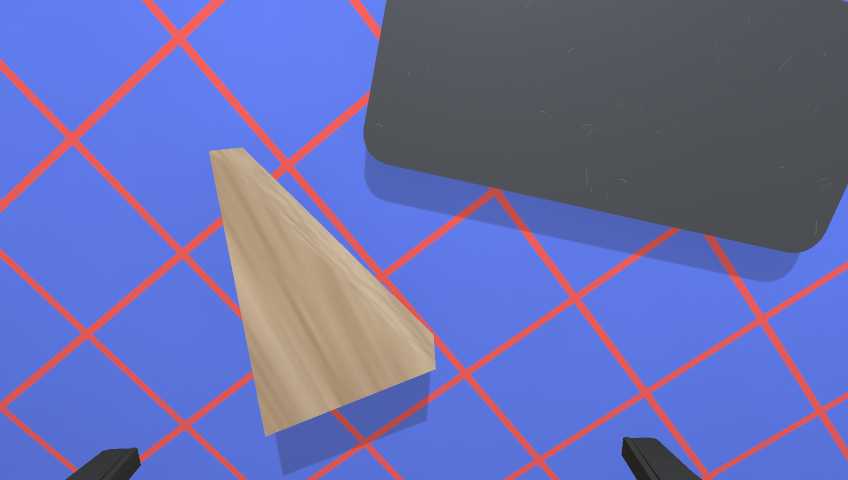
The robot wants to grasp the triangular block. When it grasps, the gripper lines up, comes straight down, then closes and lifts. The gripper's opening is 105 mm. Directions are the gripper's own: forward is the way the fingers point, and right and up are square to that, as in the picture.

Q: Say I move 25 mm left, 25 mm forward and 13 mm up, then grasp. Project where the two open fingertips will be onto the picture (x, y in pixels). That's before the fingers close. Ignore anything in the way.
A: [98, 347] and [491, 339]

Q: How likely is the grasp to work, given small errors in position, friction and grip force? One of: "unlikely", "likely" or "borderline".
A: unlikely

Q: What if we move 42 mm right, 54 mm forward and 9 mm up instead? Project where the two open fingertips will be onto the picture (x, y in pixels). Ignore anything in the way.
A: [364, 310] and [677, 304]

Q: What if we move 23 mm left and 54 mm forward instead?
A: [170, 341] and [481, 334]
